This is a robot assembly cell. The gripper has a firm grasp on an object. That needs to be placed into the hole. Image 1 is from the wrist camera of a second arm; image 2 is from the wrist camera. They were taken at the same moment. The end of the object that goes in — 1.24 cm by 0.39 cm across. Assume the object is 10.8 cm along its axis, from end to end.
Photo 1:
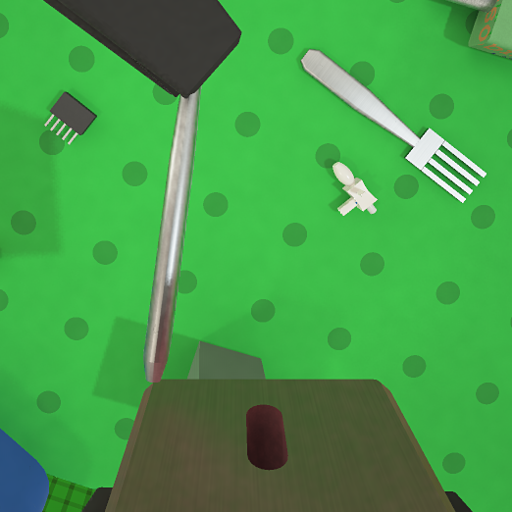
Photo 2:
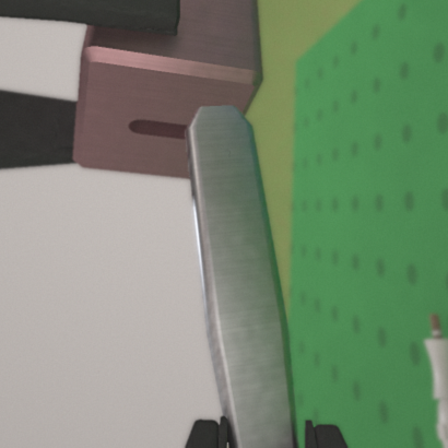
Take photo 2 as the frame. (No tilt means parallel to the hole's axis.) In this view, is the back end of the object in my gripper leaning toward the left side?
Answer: No
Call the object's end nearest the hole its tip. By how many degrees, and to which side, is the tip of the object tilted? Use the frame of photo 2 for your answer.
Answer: 8° to the left
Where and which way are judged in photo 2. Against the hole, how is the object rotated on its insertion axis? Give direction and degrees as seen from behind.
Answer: Anticlockwise 4°
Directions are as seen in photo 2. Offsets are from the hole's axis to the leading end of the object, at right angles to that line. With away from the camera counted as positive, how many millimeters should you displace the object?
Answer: 16.3 mm
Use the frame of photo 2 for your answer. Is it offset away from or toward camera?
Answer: Toward
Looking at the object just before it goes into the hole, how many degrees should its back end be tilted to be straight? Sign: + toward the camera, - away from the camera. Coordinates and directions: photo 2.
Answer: +10°
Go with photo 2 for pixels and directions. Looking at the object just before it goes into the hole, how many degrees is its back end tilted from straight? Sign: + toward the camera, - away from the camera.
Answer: -10°
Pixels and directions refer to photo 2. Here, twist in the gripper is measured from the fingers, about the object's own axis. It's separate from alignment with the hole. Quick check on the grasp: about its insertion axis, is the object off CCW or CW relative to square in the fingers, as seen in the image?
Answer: CW
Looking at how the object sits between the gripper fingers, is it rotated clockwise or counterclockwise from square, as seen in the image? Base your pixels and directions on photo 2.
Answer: Clockwise
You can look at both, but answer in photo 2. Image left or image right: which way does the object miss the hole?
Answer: Image right
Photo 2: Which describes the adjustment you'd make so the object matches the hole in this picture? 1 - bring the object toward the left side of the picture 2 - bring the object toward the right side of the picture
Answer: 1
